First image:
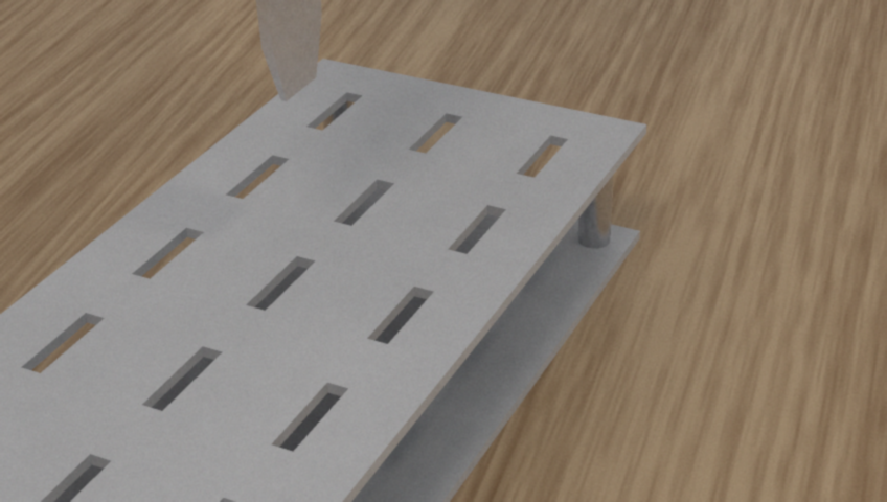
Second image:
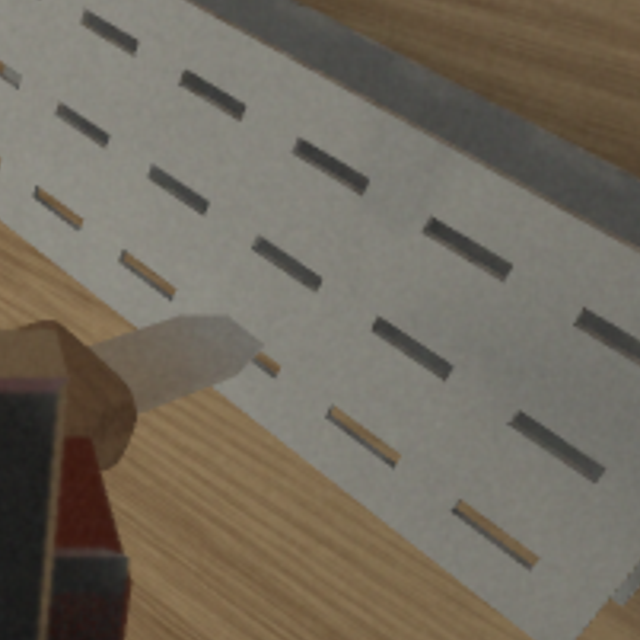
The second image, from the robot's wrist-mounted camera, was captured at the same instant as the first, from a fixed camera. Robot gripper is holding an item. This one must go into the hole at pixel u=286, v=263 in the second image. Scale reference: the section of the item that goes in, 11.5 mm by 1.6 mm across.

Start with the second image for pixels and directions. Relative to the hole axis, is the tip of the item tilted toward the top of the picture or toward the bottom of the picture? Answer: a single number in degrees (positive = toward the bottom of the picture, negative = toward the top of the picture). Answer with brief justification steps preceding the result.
Tip at (244, 331)
30 mm back along its center line: (91, 387)
If it were straight, that would be at (93, 397)
The difference has a component of 10.1 px toward the top of the picture
At about 8.06 px/mm, that's 10.1 / 8.06 = 1.3 mm
Its tail end leans asin(1.3 / 30) = 2° that way, so its tip points toward the bottom of the picture
Answer: 2

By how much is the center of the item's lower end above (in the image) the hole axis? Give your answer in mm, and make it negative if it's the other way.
-6.8

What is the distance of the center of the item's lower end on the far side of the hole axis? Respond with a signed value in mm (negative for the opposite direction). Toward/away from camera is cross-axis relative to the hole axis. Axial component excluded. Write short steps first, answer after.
The second image: tip at (244, 331), hole at (286, 263)
The first image: tip at (298, 88), hole at (281, 282)
Let g be the gap along the axis, d the offset away from the second image's camera, and s the offset downward in the second image
s ≈ 6.8 mm
In the second image it looks 8.5 mm out along the axis: 0.62 g + 0.78 d - 0.02 s = 8.5
In the first image it looks 24.0 mm out along the axis: 0.84 g - 0.51 d + 0.19 s = 24.0
Solving: g = 22.8 mm, d = -7.0 mm
Answer: -7.0

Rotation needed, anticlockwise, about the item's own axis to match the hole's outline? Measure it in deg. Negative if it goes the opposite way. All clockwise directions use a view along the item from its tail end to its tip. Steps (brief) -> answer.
Across its tip, its midline runs from (225, 316) to (263, 347)
Matched to the hole, that would run from (225, 317) to (264, 346)
So it's rolled about 2° clockwise
Answer: 2
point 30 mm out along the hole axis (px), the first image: (265, 68)
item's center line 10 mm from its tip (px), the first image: (290, 15)
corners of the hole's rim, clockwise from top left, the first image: (245, 305), (296, 256), (315, 260), (265, 310)
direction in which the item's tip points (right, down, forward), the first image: [0.05, 0.84, 0.53]
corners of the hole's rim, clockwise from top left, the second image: (257, 233), (323, 278), (316, 293), (251, 249)
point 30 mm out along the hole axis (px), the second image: (155, 315)
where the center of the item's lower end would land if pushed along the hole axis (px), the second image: (341, 289)
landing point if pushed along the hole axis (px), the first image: (308, 244)
